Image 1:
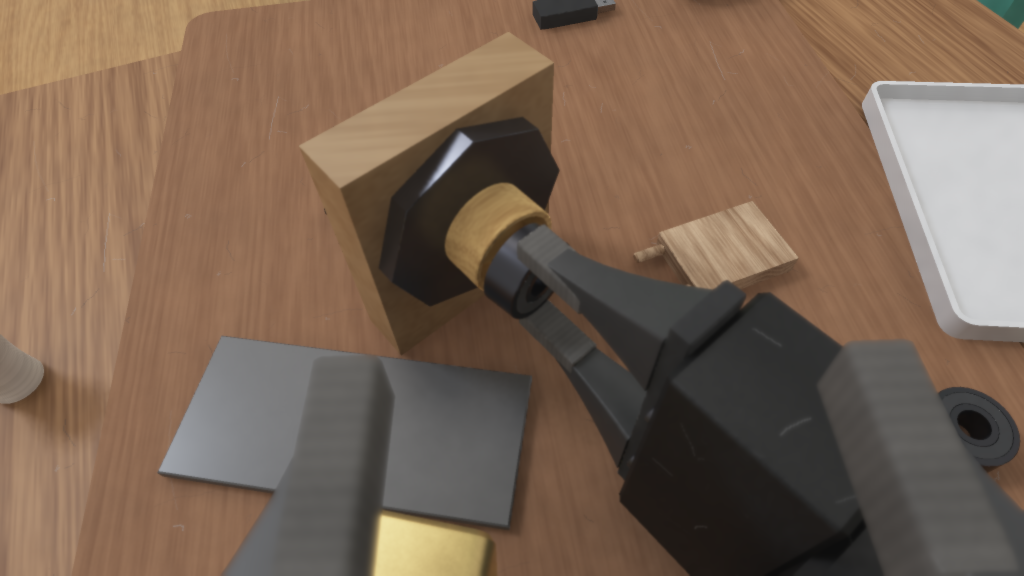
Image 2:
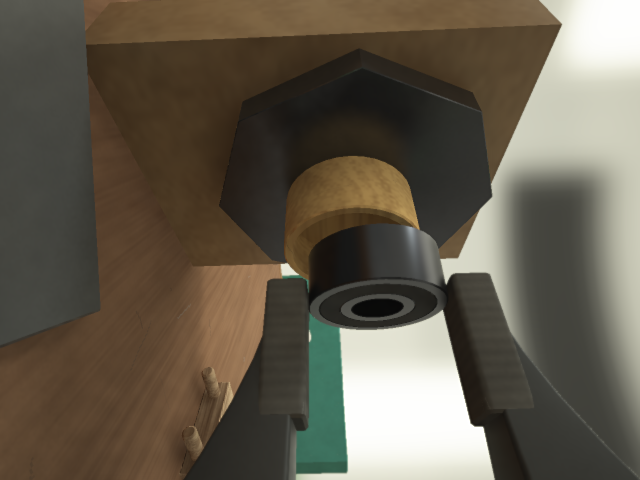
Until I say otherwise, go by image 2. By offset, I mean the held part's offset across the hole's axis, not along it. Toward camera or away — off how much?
3.9 mm toward the camera.
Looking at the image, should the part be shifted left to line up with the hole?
Yes
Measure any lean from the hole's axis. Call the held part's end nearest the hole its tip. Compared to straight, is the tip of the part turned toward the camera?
Yes
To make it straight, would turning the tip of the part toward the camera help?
No
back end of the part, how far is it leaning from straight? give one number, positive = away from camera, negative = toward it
+6°
